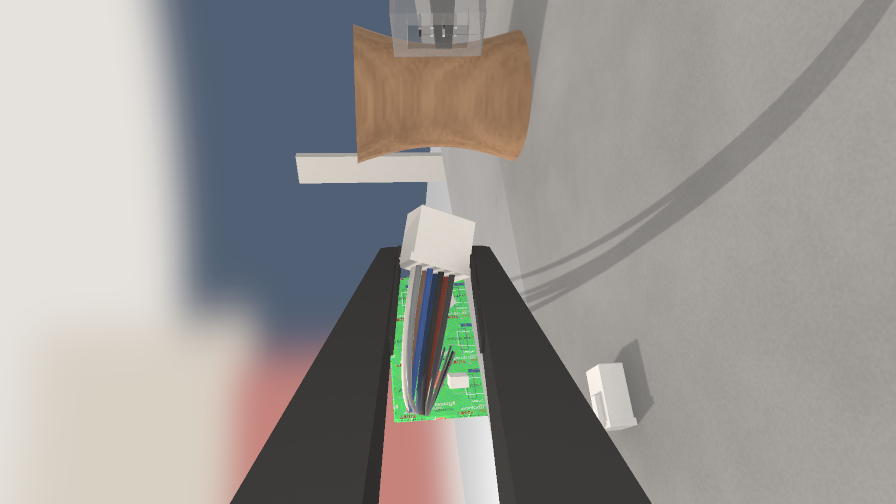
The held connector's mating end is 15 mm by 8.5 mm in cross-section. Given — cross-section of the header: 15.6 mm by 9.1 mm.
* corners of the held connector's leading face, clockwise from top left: (407, 212), (422, 203), (475, 221), (459, 229)
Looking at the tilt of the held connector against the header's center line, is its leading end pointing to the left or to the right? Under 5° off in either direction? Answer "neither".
right
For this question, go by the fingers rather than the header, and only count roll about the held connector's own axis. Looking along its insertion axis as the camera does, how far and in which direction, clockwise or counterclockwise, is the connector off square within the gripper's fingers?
It's 27° clockwise off square in the fingers.
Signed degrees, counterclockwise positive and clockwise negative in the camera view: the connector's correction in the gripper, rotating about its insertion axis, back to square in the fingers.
27°
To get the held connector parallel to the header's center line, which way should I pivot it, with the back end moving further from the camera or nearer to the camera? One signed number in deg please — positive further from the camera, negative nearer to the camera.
1
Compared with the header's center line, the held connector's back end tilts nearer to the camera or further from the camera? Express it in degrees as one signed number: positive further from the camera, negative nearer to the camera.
-1
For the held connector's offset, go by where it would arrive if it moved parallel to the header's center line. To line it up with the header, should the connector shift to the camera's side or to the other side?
the camera's side
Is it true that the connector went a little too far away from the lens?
Yes
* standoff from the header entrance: 44.2 mm
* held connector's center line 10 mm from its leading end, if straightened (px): (442, 255)
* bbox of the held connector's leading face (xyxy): [407, 203, 475, 229]
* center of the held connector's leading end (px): (441, 217)
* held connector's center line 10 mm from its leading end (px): (435, 254)
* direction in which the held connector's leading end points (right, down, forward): [0.15, -0.95, 0.29]
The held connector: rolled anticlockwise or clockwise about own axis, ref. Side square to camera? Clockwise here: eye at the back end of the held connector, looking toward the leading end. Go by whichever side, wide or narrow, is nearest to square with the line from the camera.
clockwise
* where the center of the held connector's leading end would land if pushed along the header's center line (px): (438, 65)
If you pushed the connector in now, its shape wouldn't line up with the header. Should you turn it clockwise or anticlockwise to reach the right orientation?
Turn it anticlockwise.
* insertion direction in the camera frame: [-0.02, -0.96, 0.28]
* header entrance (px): (437, 37)
